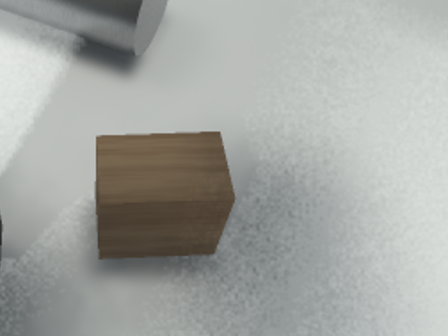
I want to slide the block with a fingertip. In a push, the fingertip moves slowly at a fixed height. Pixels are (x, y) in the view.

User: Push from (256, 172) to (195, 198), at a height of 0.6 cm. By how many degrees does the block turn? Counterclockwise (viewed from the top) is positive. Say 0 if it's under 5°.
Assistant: 0

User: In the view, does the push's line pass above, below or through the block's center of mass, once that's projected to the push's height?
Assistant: Through it

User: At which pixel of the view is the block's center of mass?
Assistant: (157, 197)

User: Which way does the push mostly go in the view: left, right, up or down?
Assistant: left
